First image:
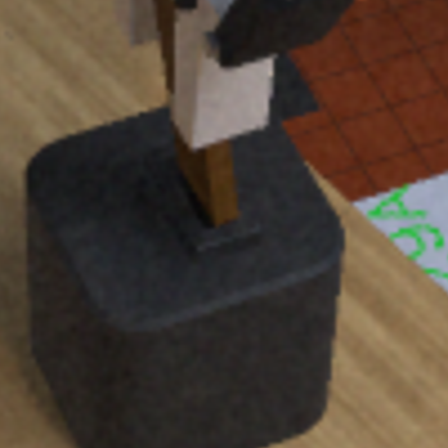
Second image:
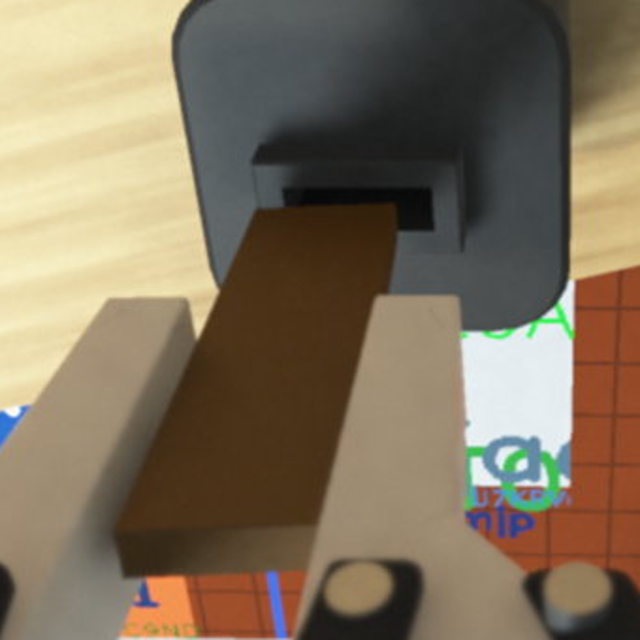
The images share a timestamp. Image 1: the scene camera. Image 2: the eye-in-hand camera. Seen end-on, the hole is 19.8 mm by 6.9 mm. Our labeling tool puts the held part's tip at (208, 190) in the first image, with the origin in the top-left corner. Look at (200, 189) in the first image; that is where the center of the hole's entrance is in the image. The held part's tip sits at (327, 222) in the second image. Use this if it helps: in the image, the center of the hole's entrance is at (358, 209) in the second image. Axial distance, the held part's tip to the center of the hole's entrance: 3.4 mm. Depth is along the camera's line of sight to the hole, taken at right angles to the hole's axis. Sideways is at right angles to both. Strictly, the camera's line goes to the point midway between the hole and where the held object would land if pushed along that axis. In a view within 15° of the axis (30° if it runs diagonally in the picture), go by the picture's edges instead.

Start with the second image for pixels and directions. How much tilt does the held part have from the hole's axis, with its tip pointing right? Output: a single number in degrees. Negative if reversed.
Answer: -1

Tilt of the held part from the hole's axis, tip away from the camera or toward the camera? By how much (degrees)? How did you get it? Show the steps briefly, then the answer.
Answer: If it were straight, the held part would be seen about 33° from end-on
It's seen about 26° from end-on
Its back end leans 33 - 26 = 7° toward the camera, so its tip points away from the camera
=> Away, 7°

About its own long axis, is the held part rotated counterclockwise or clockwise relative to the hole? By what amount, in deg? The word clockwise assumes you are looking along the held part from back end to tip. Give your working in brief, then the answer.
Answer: Across its tip, its midline runs from (258, 225) to (396, 220)
Matched to the hole, that would run from (258, 224) to (396, 220)
So it's rolled about 0°
=> 0°

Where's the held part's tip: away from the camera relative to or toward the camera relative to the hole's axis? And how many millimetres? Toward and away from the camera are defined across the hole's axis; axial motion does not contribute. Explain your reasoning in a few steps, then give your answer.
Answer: The second image: tip at (327, 222), hole at (358, 209)
The first image: tip at (208, 190), hole at (200, 189)
Let g be the gap along the axis, d the offset away from the second image's camera, and s the offset to the right in the second image
s ≈ -3.3 mm
In the second image it looks 2.8 mm out along the axis: 0.52 g + 0.85 d + 0.02 s = 2.8
In the first image it looks 1.5 mm across the axis (right is positive): 1.0 d - 0.09 s = 1.5
Solving: g = 3.5 mm, d = 1.2 mm
=> Away, 1.2 mm
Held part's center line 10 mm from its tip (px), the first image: (203, 157)
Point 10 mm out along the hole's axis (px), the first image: (201, 155)
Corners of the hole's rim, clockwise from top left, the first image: (164, 158), (196, 148), (237, 220), (205, 230)
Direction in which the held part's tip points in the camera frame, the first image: [0.09, 0.67, 0.74]
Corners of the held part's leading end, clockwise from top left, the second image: (255, 207), (395, 202), (398, 237), (260, 242)
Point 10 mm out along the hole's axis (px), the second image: (346, 249)
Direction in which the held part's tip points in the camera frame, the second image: [-0.04, -0.41, 0.91]
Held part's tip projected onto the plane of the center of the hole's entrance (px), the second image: (332, 209)
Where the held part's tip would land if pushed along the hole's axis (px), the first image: (207, 202)

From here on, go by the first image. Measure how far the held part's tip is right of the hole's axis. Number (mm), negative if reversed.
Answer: 1.5

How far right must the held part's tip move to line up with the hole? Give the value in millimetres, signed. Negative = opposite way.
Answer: -1.5
